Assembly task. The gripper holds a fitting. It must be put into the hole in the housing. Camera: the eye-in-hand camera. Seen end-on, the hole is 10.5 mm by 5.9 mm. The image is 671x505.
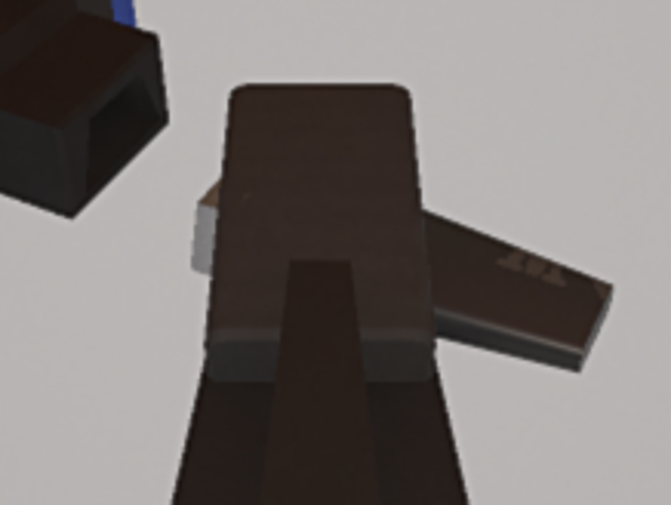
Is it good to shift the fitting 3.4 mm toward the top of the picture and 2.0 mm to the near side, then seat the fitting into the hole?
Yes. It's already straight, so go ahead.
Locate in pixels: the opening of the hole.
[120, 126]
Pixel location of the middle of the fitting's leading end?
[219, 205]
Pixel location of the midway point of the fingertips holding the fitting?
[320, 202]
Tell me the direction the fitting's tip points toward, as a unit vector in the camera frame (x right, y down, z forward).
[-0.89, -0.27, 0.36]
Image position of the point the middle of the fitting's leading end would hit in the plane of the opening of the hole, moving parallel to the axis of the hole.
[119, 171]
